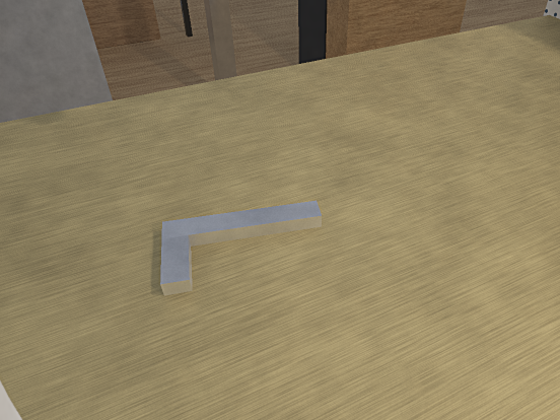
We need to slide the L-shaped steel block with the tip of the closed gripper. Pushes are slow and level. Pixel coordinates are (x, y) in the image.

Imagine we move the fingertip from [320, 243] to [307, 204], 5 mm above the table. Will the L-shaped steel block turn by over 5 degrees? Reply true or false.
true

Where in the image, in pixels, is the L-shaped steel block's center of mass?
[227, 234]
